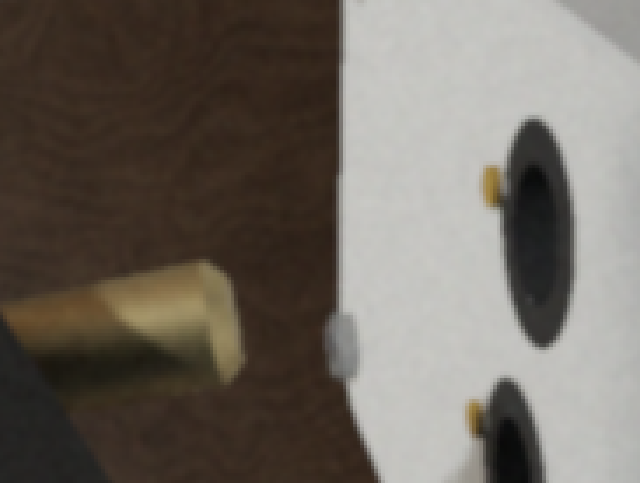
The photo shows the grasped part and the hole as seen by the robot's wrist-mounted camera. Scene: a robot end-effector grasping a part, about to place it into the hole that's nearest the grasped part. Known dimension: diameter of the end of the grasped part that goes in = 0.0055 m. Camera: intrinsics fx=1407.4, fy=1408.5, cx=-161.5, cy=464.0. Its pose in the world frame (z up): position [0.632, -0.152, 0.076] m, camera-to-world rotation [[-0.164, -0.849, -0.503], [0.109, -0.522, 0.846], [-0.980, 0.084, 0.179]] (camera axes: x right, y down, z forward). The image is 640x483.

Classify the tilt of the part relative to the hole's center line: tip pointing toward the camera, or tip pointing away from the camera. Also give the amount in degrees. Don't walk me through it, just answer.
toward, 10 degrees

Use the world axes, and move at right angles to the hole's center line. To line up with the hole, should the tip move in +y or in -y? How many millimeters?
+y, 2.3 mm

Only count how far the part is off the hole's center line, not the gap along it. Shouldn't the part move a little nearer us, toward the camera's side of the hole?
No

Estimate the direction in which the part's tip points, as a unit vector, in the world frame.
[0.16, -0.11, -0.98]

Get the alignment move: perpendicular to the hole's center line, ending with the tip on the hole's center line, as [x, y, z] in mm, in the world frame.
[1.4, 2.3, 0.0]

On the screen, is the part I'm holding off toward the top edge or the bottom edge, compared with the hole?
bottom

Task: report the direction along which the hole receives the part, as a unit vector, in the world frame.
[0.00, 0.00, -1.00]
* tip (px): (234, 319)
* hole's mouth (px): (536, 234)
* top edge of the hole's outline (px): (532, 162)
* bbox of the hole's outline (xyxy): [514, 162, 559, 305]
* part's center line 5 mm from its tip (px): (118, 342)
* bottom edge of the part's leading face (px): (242, 363)
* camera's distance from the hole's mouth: 6.7 cm
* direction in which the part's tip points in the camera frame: [0.92, -0.17, -0.35]
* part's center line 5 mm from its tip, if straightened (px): (115, 331)
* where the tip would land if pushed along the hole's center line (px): (550, 288)
